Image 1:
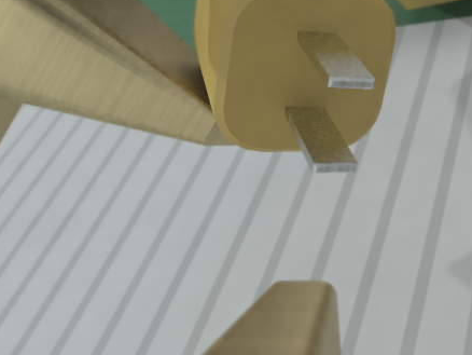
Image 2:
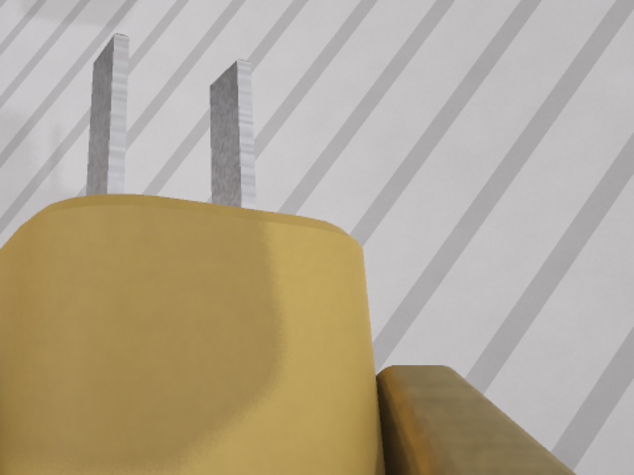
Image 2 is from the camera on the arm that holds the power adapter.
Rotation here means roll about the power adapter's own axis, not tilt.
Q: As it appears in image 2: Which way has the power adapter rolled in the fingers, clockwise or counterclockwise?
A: Clockwise

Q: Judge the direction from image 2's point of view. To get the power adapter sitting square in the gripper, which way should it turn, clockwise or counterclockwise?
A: Counterclockwise

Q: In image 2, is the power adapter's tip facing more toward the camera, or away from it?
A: Away

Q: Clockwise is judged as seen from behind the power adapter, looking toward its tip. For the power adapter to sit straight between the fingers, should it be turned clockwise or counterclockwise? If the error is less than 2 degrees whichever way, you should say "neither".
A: Counterclockwise

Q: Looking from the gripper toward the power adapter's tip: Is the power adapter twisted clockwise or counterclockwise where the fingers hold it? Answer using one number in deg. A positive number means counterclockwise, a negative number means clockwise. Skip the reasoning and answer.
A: -22
